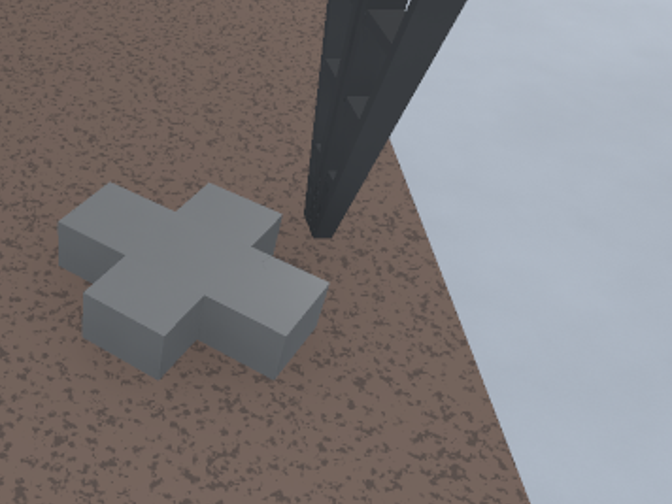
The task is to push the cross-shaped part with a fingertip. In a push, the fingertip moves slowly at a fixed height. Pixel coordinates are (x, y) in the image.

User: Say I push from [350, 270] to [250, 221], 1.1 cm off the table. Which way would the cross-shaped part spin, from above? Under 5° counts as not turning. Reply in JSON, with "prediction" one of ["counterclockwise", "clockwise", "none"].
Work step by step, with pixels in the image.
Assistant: In the image, it goes mostly left.
The center of mass is at [185, 273]. Projected to the push's height, it's at [186, 268].
The push's line passes above the center of mass.
Pushing left, above the center of mass, turns it counterclockwise.
Answer: {"prediction": "counterclockwise"}
